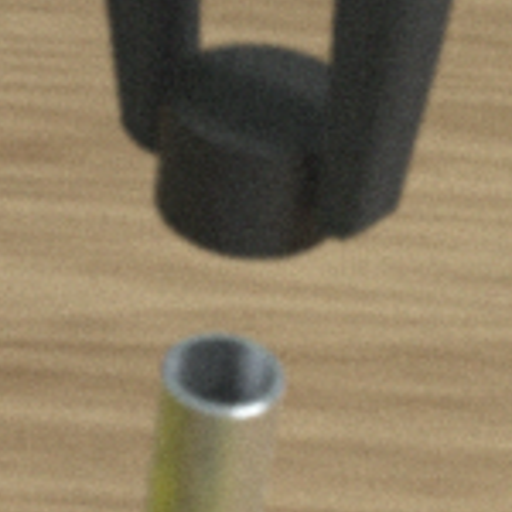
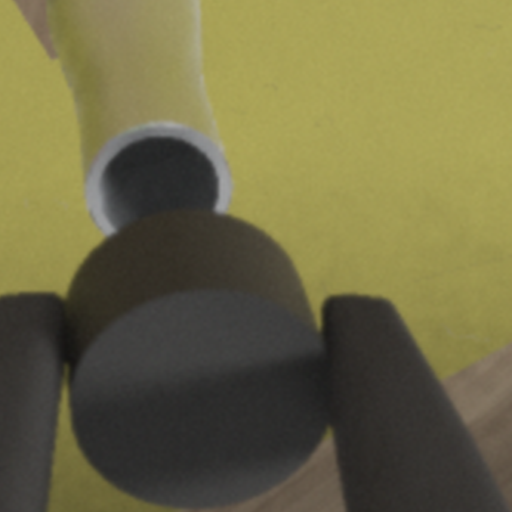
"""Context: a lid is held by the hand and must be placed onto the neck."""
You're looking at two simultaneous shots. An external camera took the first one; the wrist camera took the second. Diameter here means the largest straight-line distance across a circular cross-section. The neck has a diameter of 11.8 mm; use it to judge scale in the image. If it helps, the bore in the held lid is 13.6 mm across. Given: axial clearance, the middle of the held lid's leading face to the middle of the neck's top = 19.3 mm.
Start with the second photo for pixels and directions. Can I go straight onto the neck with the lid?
Yes. It's lined up and straight, so push it straight on.
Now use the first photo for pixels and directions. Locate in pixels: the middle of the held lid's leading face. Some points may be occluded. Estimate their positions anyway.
(246, 205)
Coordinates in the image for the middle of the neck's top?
(223, 371)
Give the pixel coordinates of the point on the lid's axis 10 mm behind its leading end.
(261, 108)
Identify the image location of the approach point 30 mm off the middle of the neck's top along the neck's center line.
(263, 101)
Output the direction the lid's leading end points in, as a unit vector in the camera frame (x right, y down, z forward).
[-0.07, 0.69, 0.72]
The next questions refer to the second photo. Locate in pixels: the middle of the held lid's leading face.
(184, 315)
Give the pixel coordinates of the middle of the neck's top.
(159, 191)
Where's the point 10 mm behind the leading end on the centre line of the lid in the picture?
(201, 394)
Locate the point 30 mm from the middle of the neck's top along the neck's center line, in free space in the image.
(202, 397)
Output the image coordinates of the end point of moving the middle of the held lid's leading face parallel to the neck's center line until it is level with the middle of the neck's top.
(159, 193)
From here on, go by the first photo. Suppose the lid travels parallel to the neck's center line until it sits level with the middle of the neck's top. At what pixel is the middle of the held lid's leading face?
(221, 372)
